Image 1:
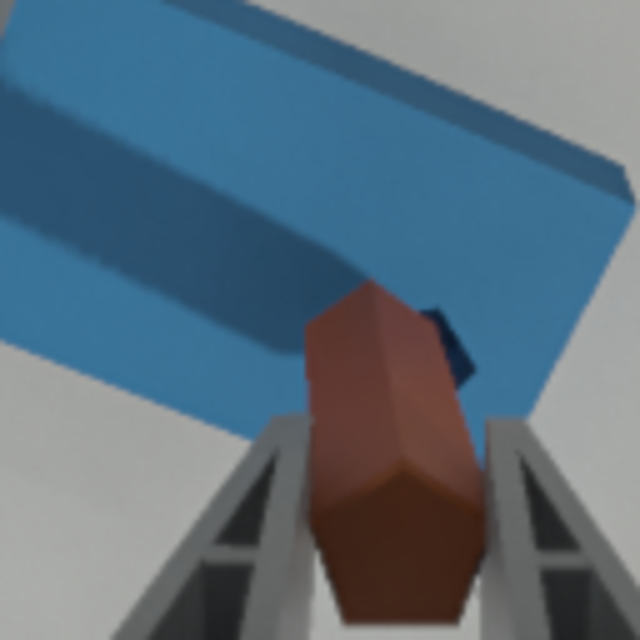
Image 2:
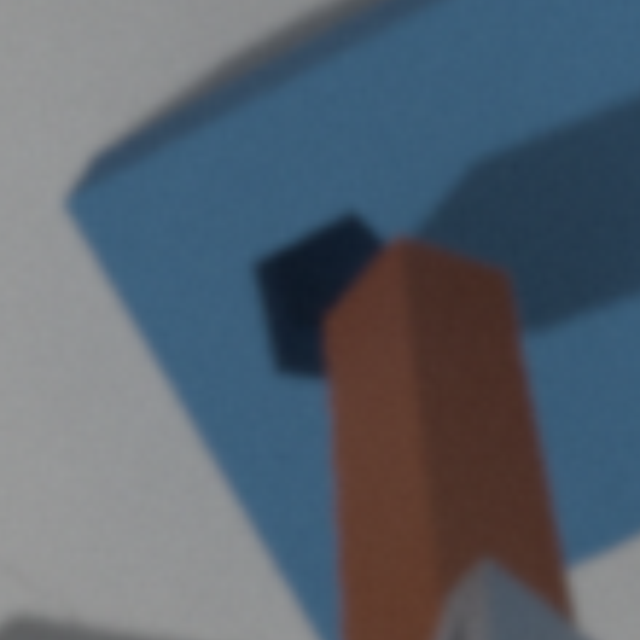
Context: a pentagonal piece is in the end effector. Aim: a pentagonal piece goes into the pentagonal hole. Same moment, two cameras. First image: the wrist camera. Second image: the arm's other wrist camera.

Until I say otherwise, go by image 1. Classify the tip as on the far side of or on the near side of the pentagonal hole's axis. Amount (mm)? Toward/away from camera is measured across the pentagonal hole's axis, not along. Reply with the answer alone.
near side, 4.2 mm
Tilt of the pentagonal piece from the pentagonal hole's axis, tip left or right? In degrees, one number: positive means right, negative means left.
-3
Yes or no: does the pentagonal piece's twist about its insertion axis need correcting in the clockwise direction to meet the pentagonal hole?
Yes
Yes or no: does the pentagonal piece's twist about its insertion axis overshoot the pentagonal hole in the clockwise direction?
No
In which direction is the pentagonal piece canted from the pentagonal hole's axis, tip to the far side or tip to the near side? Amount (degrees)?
far side, 9 degrees
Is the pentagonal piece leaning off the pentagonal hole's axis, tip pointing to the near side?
no
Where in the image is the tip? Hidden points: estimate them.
(370, 343)
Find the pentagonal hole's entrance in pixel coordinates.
(412, 363)
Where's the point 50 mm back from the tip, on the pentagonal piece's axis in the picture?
(393, 492)
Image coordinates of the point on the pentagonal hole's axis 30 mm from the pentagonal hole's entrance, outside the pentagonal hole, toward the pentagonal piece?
(410, 492)
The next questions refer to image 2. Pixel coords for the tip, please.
(424, 320)
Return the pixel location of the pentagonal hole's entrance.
(341, 306)
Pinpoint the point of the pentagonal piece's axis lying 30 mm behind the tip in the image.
(450, 532)
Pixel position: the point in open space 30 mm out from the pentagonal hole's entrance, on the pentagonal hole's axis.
(310, 442)
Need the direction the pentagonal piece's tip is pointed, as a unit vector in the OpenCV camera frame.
[-0.07, -0.58, 0.81]
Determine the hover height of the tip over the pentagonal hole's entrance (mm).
5.3 mm
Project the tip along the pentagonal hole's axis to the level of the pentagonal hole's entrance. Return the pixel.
(426, 299)
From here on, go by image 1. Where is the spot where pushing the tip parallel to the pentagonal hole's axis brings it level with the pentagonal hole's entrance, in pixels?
(371, 324)
